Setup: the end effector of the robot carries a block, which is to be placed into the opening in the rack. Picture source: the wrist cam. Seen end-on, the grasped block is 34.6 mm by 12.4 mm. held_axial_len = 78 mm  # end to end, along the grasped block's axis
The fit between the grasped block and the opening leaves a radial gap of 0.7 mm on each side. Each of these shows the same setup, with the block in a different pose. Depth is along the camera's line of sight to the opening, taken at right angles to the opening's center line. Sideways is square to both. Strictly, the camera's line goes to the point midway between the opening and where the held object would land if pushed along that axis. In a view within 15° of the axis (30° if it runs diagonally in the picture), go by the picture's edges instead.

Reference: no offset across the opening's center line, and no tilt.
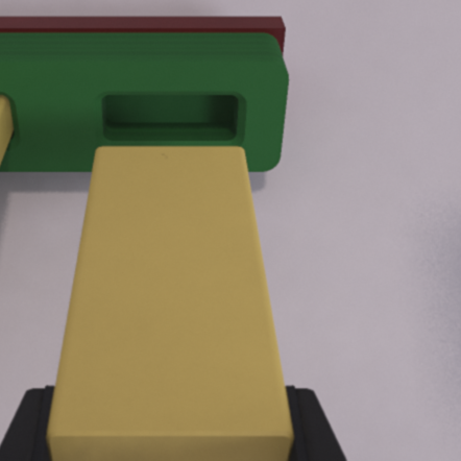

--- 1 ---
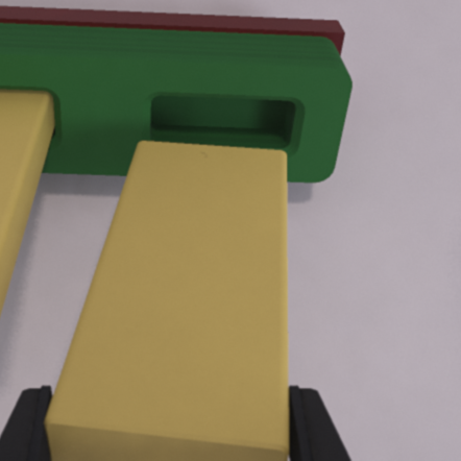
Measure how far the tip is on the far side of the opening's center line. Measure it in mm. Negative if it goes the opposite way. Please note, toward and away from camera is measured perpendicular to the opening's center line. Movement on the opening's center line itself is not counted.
3
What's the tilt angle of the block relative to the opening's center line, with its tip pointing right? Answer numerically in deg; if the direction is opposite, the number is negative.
8

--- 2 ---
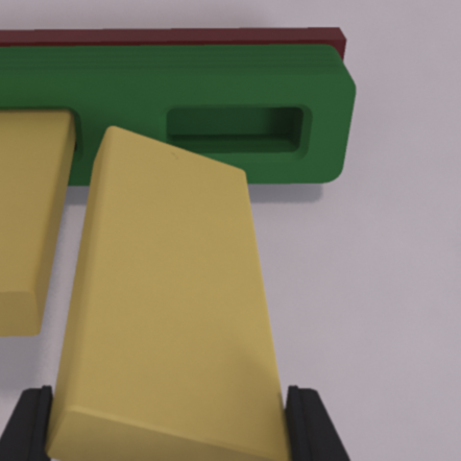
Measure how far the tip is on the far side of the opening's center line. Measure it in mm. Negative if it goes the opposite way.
-5
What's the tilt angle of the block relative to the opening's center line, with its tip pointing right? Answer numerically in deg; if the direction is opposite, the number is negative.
1

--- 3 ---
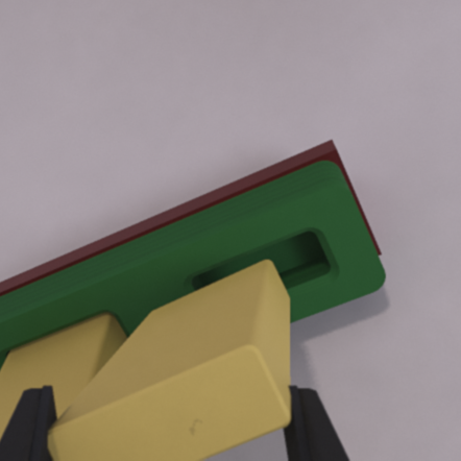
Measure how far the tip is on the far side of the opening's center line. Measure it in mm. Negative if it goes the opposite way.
2
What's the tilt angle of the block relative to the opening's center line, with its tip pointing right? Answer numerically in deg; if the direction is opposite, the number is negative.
4

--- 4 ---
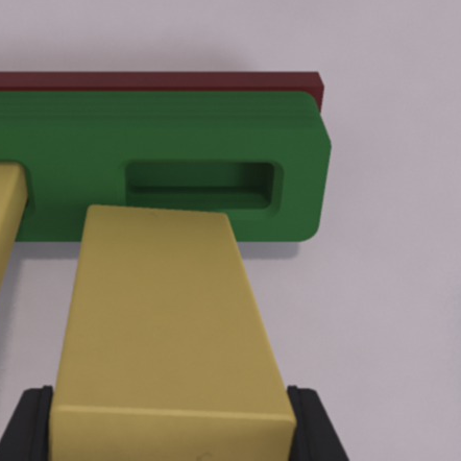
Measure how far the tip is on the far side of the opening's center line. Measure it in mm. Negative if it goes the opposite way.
11
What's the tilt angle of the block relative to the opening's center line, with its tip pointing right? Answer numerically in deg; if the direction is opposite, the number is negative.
-3

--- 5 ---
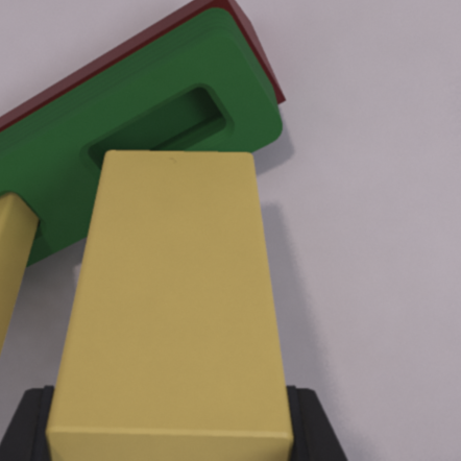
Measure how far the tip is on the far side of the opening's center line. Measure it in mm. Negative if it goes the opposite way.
-1
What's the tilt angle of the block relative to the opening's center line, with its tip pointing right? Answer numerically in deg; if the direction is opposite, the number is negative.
1

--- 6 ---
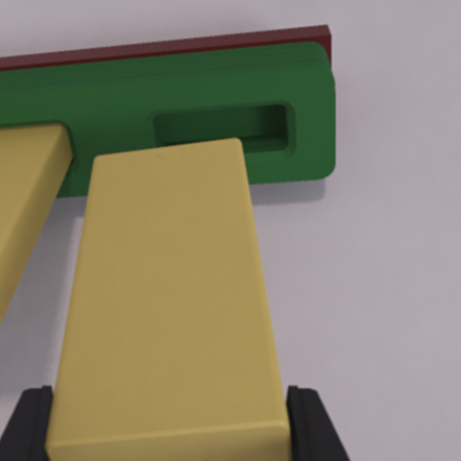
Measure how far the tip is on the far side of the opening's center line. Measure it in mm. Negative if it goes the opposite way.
-2
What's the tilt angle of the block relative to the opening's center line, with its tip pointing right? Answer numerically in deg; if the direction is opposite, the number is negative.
-5

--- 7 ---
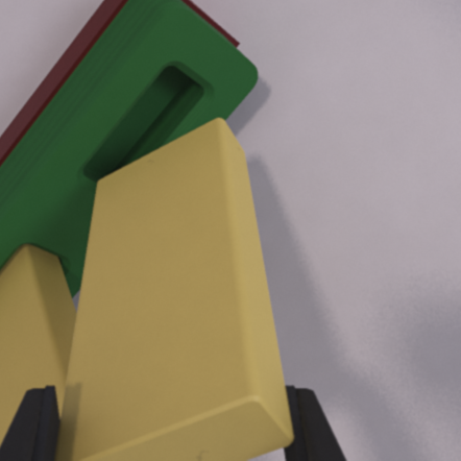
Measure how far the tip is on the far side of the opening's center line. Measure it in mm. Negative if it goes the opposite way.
2
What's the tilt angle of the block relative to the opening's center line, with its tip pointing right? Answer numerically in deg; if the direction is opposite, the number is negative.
17
